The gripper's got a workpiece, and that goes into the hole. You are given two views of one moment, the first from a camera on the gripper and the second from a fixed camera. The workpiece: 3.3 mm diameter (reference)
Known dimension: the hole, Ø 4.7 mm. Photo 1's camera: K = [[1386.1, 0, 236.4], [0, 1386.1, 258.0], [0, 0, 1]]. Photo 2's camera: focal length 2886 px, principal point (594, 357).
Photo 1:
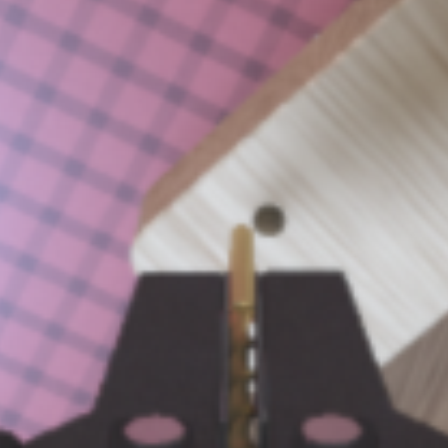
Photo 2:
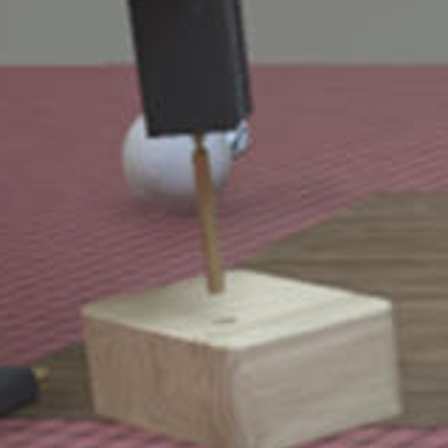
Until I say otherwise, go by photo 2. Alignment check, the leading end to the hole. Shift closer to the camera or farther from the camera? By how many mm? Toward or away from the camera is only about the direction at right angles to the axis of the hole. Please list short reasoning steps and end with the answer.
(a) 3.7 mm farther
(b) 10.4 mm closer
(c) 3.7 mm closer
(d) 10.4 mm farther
Photo 2: leading end at (217, 293), hole at (225, 321)
Photo 1: leading end at (242, 235), hole at (269, 221)
Let g be the gap along the axis, d the offset away from photo 2's camera, and s the offset to the right in photo 2
s ≈ -0.9 mm
In photo 2 it looks 5.3 mm out along the axis: 0.98 g + 0.22 d = 5.3
In photo 1 it looks -3.8 mm across the axis (right is positive): 0.99 d + 0.14 s = -3.8
Solving: g = 6.2 mm, d = -3.7 mm
Answer: a
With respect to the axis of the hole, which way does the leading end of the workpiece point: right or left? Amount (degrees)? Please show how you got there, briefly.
Leading end at (217, 293)
20 mm back along its center line: (204, 188)
If it were straight, that would be at (204, 188)
The difference has a component of 0.0 px right
At about 5.43 px/mm, that's 0.0 / 5.43 = 0.0 mm
Its tail end leans asin(0.0 / 20) = 0° that way
Answer: 0 deg
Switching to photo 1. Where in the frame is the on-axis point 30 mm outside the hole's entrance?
(274, 304)
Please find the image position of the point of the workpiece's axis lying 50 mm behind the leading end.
(242, 403)
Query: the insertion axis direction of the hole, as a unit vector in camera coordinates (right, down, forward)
[0.00, -0.35, 0.94]
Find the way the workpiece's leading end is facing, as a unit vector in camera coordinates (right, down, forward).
[0.00, -0.35, 0.94]
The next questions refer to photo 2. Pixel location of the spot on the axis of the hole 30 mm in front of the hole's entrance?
(206, 164)
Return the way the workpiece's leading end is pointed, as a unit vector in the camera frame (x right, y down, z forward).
[0.09, 0.97, 0.25]
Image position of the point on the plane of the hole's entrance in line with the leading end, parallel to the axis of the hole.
(221, 326)
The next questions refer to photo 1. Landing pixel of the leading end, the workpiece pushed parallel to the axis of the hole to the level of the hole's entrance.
(242, 220)
